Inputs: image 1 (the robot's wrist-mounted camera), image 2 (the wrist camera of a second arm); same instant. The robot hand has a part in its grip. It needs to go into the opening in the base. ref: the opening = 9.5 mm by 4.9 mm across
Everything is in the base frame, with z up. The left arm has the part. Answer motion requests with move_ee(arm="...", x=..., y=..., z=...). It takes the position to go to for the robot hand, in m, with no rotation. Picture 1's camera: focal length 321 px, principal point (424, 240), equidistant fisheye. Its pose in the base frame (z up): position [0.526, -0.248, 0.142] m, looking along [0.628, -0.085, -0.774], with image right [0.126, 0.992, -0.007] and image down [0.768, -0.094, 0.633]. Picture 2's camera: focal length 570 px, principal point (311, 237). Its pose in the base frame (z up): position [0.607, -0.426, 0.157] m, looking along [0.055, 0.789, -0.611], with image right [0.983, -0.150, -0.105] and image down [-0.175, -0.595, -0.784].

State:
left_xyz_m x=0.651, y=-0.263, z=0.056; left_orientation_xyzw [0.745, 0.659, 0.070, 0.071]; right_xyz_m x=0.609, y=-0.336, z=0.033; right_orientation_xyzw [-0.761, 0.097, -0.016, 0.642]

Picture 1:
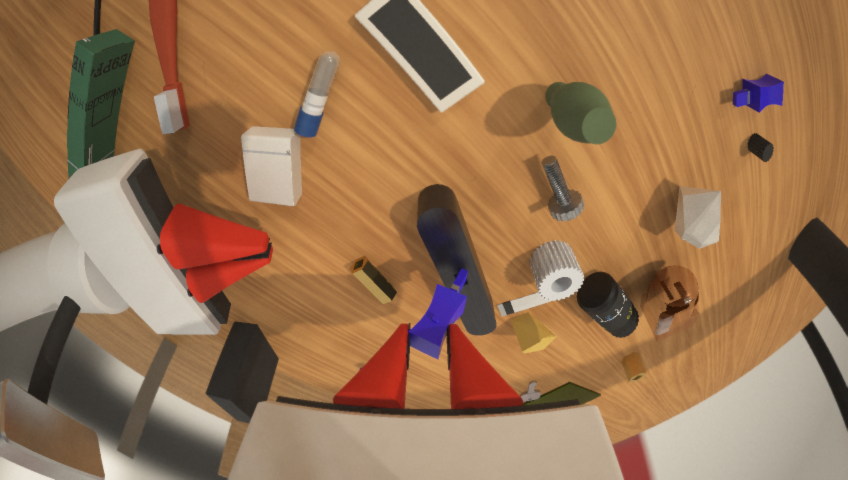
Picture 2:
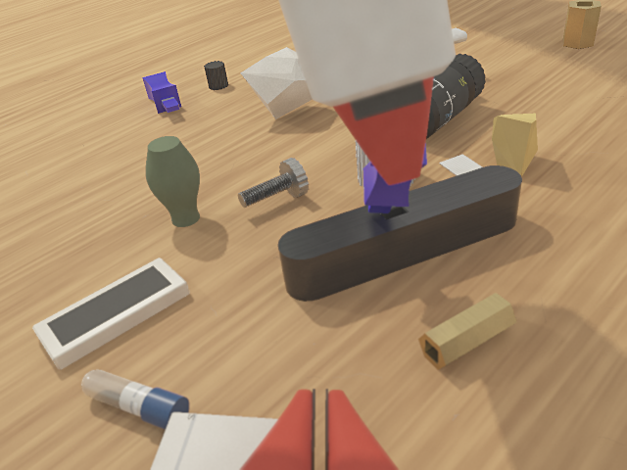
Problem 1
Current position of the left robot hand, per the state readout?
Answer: x=0.651, y=-0.263, z=0.056
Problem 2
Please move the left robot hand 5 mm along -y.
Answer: move_ee(arm="left", x=0.651, y=-0.268, z=0.056)
